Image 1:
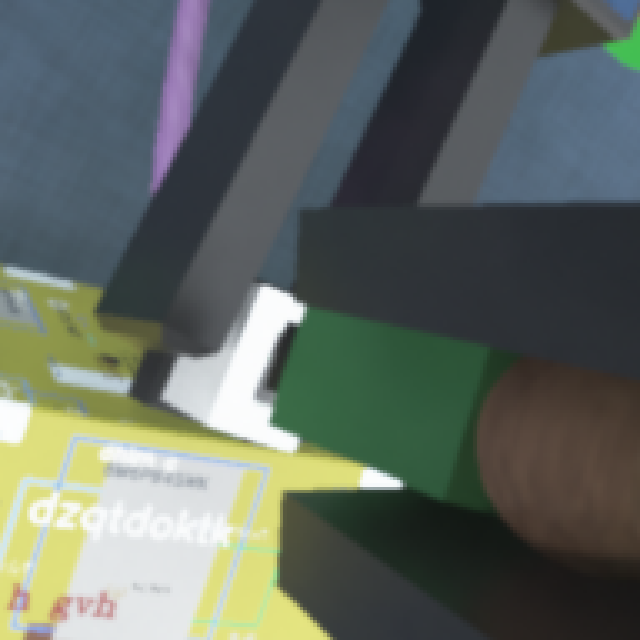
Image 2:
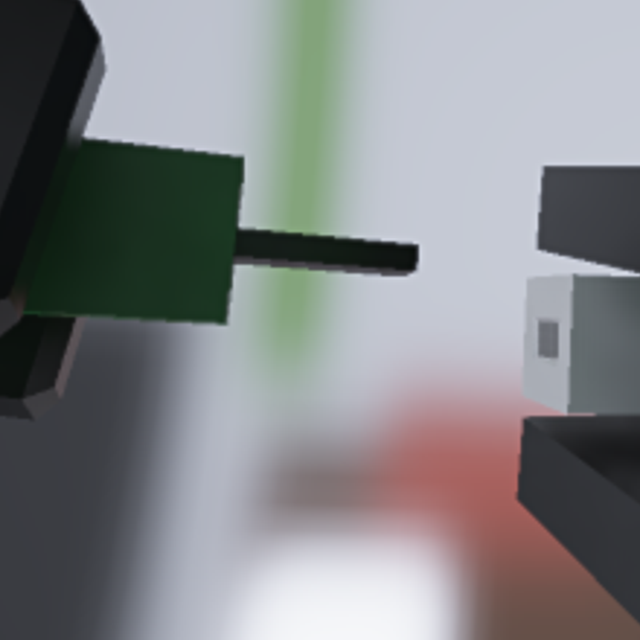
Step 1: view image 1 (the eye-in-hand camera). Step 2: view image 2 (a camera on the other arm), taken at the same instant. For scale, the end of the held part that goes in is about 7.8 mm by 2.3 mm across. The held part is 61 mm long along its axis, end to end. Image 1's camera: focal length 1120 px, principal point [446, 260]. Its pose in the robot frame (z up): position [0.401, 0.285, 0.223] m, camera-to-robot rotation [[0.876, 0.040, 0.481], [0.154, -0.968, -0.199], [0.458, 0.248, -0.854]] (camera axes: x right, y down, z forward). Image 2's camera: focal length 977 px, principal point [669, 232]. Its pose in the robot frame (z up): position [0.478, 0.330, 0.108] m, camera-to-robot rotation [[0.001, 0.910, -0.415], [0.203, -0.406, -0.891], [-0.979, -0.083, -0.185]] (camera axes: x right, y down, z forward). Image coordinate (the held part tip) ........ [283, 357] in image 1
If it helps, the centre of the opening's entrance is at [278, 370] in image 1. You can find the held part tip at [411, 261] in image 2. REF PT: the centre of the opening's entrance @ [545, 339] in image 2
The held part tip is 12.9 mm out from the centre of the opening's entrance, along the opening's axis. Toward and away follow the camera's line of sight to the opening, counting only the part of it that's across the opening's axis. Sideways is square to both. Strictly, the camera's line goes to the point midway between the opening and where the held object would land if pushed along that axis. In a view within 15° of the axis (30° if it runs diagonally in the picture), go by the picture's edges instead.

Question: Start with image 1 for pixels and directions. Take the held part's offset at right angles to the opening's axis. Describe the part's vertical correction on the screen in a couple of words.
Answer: Move it down

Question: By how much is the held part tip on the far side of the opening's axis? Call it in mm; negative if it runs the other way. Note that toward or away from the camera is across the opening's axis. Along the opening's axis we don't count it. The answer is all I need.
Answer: -6.8

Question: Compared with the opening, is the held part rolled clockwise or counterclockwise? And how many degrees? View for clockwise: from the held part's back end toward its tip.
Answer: counterclockwise, 3 deg

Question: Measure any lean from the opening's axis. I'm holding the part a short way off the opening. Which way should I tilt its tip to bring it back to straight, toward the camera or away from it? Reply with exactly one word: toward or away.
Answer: toward

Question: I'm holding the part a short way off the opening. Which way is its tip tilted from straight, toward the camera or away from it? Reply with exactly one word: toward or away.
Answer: away

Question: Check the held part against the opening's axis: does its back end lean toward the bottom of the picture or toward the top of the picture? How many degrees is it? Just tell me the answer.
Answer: up, 2 deg

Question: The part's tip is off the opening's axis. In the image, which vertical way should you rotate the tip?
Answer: Up

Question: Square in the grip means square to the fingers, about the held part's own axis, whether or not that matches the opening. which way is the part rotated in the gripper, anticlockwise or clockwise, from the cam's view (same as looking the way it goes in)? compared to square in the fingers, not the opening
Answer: clockwise

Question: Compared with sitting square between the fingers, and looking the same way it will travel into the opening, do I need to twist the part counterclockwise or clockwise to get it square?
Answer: counterclockwise
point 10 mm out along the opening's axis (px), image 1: [316, 386]
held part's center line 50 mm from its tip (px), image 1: [579, 444]
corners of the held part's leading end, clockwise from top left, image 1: [285, 319], [304, 325], [281, 394], [263, 388]
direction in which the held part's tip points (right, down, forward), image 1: [-0.54, -0.05, 0.84]
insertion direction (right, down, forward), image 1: [-0.56, -0.10, 0.82]
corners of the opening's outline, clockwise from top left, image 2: [534, 320], [558, 322], [556, 361], [533, 355]
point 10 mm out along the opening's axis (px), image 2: [437, 337]
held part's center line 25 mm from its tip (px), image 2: [88, 233]
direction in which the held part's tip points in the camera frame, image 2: [0.92, 0.10, 0.39]
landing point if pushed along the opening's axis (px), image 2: [552, 267]
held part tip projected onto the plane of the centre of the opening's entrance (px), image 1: [235, 338]
